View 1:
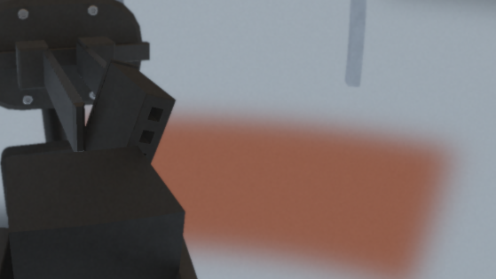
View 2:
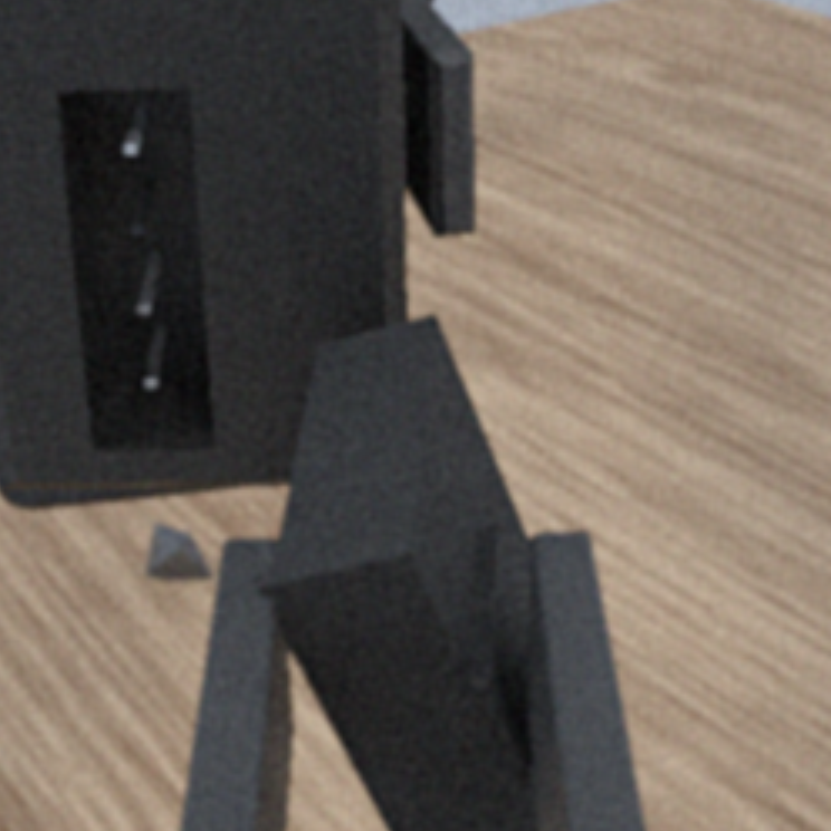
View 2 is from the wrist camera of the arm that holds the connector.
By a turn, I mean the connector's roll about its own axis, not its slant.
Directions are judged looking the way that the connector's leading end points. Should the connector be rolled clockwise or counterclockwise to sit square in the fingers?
clockwise

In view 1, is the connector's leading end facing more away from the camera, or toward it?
toward

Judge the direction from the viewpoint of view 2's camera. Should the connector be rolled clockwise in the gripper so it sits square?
yes

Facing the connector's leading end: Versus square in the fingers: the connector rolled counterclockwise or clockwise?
clockwise
